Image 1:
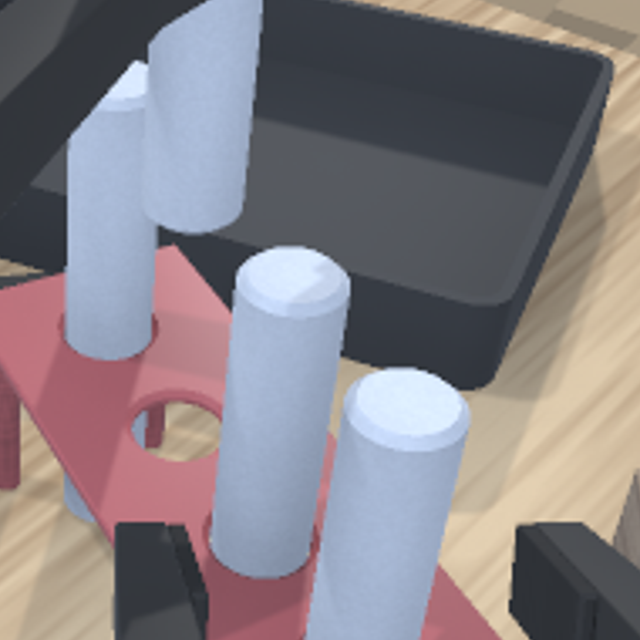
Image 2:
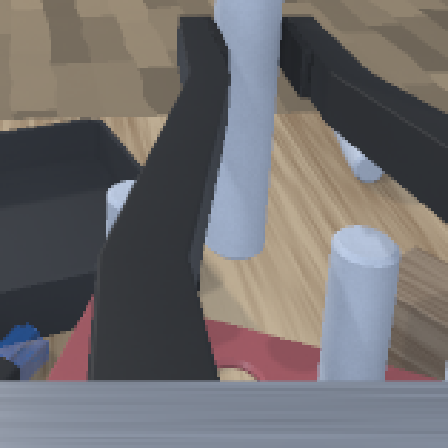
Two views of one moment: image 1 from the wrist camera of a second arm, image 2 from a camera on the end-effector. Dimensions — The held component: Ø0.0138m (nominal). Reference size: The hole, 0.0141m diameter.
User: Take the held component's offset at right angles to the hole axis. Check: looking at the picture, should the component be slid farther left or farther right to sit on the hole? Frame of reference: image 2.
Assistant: Farther right

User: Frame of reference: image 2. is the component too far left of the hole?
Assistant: yes

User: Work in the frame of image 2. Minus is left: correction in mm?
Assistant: 2.3 mm

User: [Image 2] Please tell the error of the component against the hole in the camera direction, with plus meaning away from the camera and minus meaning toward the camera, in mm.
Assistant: +1.1 mm

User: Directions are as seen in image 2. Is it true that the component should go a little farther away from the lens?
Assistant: No

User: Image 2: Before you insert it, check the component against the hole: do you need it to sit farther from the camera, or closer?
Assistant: Closer
